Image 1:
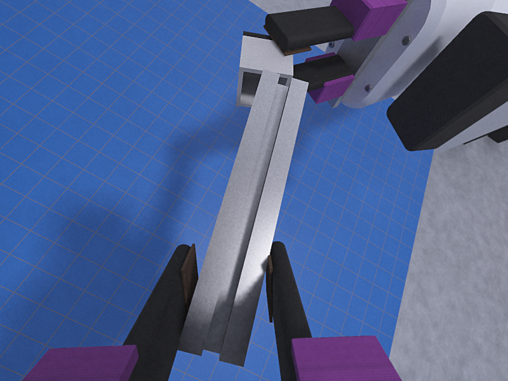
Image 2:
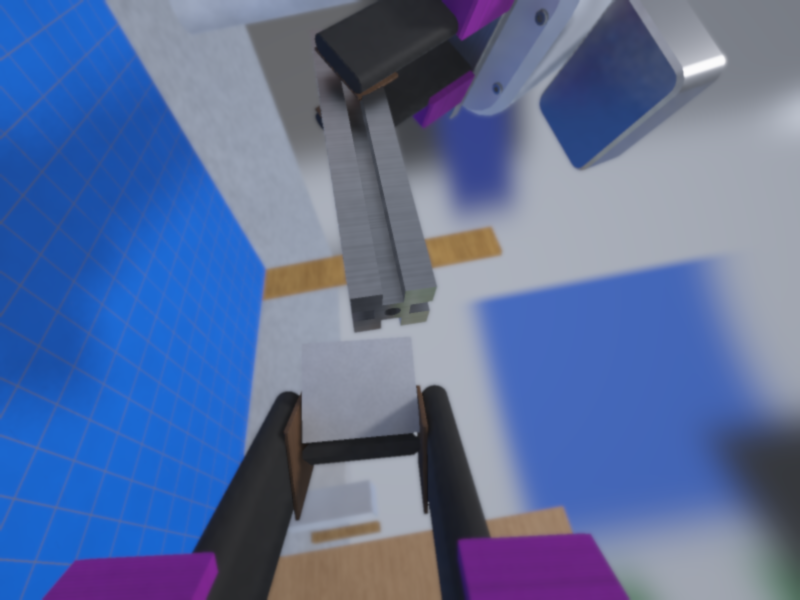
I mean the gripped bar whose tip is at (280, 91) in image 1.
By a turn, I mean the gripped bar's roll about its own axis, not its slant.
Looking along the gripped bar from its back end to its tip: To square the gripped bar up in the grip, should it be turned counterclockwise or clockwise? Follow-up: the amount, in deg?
Counterclockwise, 6°
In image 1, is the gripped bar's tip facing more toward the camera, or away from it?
Away
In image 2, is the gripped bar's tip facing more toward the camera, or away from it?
Toward
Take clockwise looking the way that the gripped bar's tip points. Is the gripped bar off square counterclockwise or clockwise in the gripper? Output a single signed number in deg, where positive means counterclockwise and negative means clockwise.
-6
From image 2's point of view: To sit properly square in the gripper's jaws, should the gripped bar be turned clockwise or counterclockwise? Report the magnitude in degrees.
Clockwise, 6°
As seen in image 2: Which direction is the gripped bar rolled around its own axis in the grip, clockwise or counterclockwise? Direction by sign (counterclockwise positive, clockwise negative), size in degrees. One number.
6
